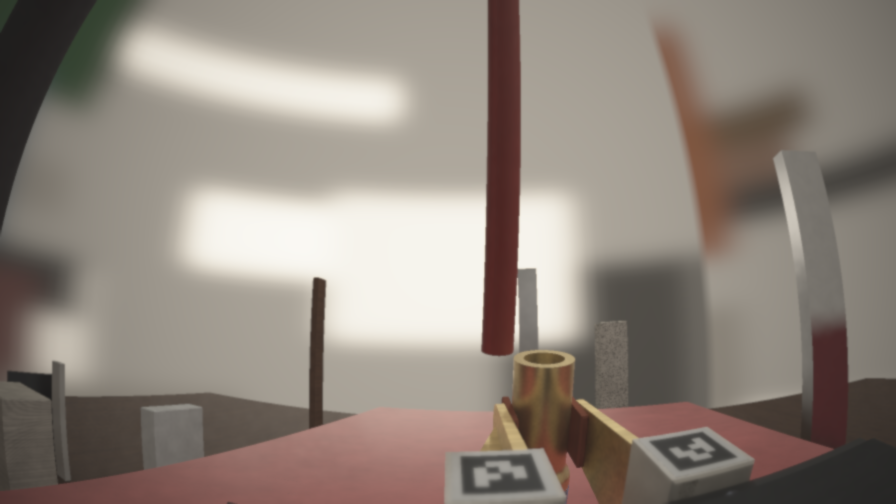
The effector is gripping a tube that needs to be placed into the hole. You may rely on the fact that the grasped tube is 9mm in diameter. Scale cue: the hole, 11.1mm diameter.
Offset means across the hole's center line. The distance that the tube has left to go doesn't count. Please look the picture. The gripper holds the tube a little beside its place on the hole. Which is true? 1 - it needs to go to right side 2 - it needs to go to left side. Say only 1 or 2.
1
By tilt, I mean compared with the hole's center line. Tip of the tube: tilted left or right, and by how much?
Left by 1.8°
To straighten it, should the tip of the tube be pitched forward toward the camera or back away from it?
The tip should be pitched forward toward the camera.
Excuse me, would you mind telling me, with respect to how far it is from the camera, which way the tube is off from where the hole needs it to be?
Too far from the camera
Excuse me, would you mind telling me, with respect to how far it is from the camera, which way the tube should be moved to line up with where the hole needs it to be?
Nearer the camera
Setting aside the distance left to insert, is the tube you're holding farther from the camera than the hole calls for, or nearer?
Farther
